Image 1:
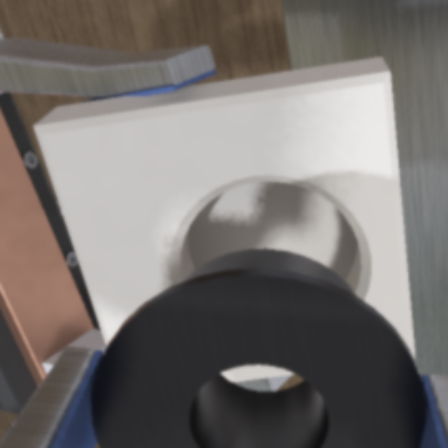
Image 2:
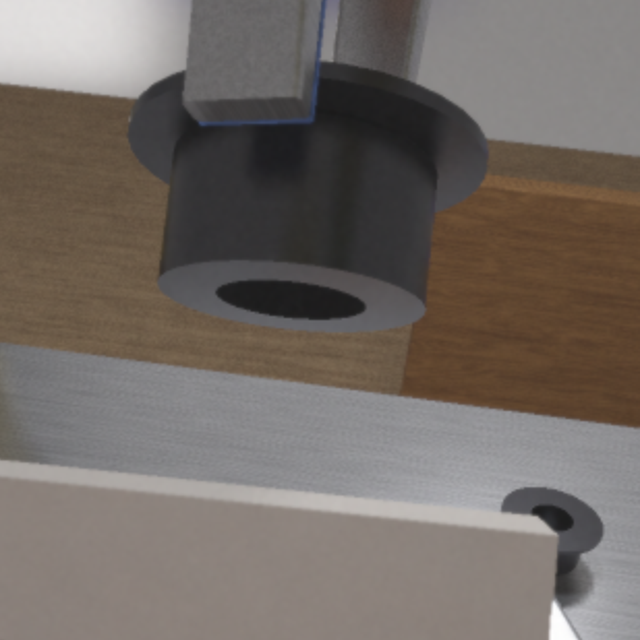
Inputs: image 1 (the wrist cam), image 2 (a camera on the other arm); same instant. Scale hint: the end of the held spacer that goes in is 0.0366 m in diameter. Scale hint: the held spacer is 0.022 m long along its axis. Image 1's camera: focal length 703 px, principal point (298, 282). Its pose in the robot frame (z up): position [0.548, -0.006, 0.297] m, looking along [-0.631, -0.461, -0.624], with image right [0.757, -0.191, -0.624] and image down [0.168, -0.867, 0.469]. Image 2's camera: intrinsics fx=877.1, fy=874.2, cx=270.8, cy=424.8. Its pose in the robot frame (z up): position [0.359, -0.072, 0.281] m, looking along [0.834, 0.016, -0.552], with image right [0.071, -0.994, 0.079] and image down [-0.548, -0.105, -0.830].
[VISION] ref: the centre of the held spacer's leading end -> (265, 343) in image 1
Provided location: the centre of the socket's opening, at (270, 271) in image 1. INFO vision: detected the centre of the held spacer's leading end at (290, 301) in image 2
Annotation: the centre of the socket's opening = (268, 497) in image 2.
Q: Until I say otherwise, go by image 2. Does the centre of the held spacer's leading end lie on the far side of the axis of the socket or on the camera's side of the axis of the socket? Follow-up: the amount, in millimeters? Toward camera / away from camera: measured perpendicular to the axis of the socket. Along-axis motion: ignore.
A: 0 mm
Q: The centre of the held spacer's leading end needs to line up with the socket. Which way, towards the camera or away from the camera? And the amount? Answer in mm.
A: 0 mm
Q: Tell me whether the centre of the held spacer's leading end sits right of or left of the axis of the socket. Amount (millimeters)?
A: 0 mm
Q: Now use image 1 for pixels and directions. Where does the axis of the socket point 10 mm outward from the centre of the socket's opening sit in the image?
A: (268, 294)
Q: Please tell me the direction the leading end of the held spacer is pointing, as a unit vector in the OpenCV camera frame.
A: [0.00, -0.47, 0.88]
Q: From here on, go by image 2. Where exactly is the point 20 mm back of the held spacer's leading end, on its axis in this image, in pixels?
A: (305, 161)
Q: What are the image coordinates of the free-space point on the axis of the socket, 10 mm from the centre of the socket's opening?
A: (276, 423)
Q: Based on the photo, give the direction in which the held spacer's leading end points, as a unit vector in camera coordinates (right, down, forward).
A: [-0.11, 0.99, -0.10]
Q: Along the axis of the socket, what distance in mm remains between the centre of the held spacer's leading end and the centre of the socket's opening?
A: 27 mm
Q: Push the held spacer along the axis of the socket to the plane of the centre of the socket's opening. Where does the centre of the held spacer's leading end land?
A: (269, 497)
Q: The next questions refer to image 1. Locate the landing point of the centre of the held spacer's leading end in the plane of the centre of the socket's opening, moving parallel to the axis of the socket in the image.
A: (271, 272)
